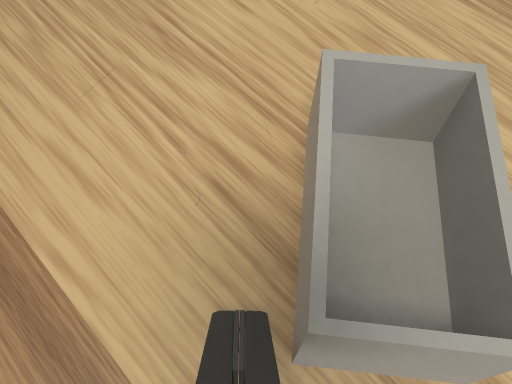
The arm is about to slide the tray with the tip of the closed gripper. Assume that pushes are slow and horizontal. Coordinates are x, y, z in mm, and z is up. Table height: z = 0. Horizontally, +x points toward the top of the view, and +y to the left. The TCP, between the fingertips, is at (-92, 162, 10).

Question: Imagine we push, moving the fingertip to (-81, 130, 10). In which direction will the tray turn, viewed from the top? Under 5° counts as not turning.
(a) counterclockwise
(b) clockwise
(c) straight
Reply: a

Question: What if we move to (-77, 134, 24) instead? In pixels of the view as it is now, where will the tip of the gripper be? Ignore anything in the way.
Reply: (334, 256)
